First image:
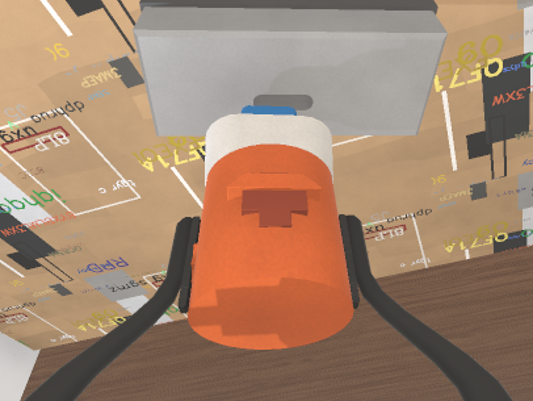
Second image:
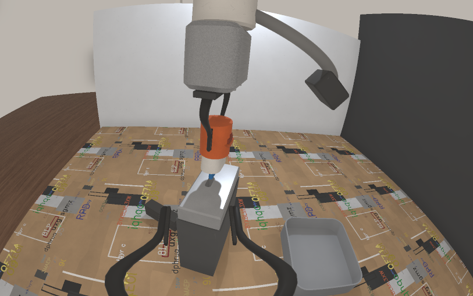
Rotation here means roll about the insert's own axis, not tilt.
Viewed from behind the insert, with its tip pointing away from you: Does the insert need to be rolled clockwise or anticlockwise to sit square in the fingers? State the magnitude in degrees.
3° anticlockwise
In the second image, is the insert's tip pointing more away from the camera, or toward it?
Away
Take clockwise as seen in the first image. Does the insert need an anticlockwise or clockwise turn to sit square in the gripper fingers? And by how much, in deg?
3° anticlockwise
